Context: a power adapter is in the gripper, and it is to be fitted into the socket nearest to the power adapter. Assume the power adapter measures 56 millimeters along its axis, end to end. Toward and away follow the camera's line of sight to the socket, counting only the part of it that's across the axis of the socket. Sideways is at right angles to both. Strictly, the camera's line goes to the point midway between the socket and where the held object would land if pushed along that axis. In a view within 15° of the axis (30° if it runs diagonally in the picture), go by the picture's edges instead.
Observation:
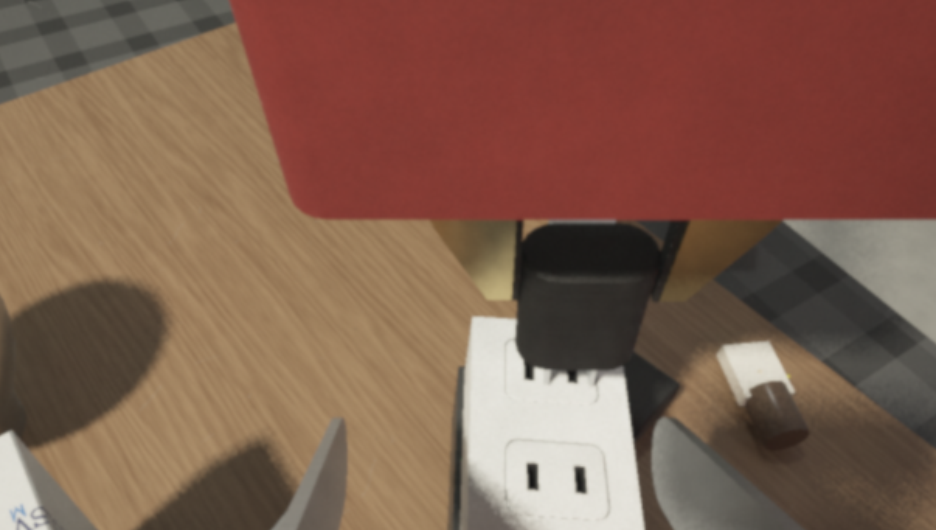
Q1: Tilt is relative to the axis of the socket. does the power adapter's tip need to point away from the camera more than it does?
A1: no
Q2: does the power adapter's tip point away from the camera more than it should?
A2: yes
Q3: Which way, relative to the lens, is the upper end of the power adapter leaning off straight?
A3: Toward the lens
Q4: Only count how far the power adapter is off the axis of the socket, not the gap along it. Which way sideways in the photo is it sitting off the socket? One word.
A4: right
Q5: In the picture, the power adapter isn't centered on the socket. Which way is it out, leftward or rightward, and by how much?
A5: Rightward, 5 mm
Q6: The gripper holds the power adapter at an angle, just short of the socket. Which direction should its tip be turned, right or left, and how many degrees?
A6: Left, 4.7 degrees
